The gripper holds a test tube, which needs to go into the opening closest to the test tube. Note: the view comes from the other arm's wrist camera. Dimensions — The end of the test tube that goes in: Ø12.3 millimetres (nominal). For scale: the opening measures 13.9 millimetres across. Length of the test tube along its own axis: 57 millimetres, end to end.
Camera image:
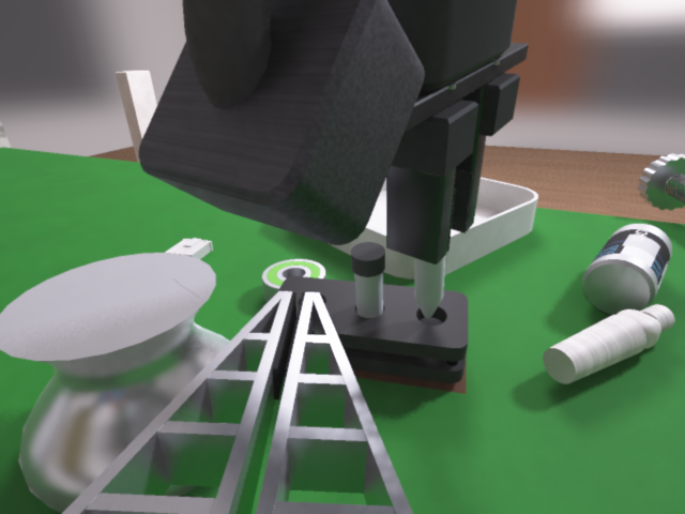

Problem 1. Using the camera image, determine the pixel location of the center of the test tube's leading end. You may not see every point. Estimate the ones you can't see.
x=427, y=316

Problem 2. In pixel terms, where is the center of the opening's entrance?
x=431, y=314

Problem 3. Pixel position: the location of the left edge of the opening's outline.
x=416, y=313

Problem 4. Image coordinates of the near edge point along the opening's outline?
x=430, y=325

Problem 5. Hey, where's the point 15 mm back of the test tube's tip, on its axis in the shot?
x=429, y=287

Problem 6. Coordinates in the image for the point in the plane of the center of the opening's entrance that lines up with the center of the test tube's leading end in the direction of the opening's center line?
x=427, y=319

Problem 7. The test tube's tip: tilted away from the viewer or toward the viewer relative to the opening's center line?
Toward

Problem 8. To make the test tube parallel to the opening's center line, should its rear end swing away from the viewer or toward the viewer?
Toward

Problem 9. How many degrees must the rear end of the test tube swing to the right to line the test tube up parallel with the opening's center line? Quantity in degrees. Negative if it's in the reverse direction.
+1

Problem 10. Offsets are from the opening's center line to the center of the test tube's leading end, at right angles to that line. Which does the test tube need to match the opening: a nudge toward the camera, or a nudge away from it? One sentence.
It needs a nudge away from the camera.
